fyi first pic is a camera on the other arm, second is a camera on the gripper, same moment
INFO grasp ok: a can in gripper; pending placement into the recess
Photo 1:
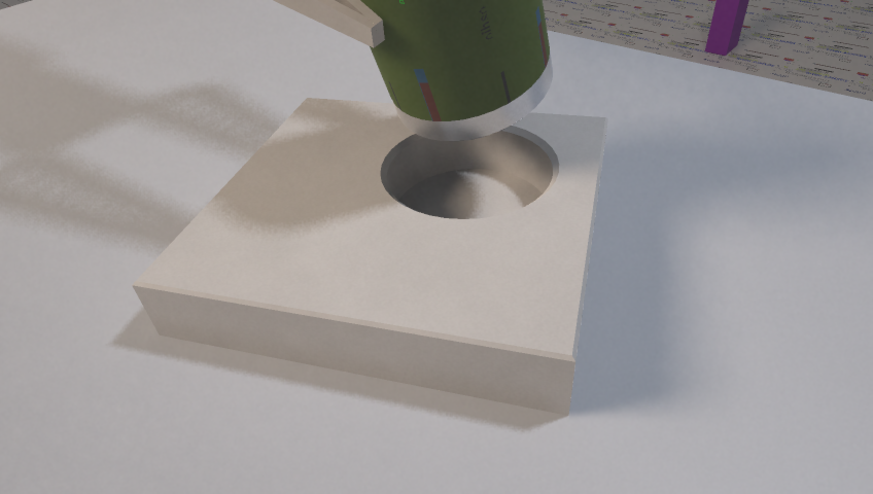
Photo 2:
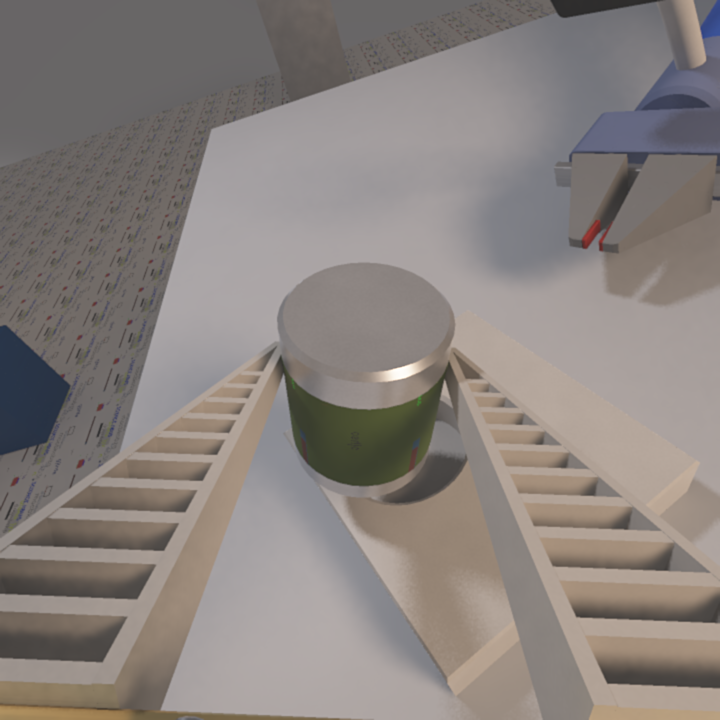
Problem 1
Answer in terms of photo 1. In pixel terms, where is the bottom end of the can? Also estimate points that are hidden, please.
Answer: (473, 90)

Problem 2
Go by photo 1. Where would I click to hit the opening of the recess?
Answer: (468, 164)

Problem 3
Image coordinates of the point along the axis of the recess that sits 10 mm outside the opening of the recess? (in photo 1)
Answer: (467, 139)

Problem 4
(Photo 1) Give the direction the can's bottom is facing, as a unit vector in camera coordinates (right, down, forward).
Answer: [0.28, 0.61, 0.74]

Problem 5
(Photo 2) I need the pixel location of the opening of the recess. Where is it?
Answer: (401, 440)

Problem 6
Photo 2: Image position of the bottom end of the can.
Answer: (361, 438)

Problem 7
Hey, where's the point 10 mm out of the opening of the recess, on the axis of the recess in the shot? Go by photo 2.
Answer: (396, 428)

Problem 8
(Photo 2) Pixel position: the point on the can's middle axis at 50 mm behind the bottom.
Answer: (364, 354)

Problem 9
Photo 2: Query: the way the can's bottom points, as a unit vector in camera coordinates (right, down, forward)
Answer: [-0.02, 0.69, 0.72]

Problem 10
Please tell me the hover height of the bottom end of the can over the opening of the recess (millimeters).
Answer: 20 mm

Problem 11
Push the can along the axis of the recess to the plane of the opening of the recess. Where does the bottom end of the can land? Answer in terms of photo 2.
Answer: (373, 463)

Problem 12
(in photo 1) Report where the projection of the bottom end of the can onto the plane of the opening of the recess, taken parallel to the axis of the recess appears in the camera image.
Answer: (475, 140)

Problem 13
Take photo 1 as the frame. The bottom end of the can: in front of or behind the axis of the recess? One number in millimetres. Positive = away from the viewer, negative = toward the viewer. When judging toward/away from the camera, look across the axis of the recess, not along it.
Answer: 16

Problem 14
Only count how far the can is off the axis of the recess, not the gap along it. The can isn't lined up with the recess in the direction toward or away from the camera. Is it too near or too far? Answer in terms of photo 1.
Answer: Too far

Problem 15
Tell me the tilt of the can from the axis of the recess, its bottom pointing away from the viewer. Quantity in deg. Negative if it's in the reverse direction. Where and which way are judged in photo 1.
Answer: 11

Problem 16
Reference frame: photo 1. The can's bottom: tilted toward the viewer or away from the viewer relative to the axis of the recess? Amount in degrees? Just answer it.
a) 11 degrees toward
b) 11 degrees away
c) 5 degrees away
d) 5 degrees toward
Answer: b

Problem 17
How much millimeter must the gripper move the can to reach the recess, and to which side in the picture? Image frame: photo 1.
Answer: 3 mm to the left
